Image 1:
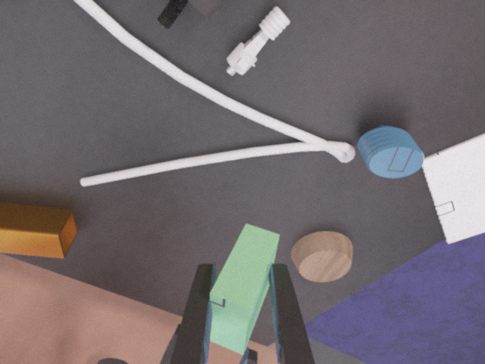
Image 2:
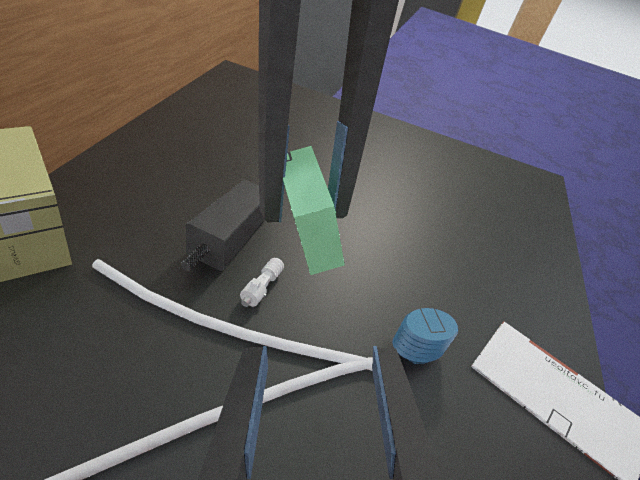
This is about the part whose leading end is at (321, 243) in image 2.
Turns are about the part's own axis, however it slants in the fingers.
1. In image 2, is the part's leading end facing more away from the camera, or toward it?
Toward
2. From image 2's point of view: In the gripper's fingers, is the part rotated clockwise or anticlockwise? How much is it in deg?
Anticlockwise, 21 degrees
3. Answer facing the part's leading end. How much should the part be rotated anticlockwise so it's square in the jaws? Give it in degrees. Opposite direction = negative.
-21
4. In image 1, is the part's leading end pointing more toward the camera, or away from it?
Away
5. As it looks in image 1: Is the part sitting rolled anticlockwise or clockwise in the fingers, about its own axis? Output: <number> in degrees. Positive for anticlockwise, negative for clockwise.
-21
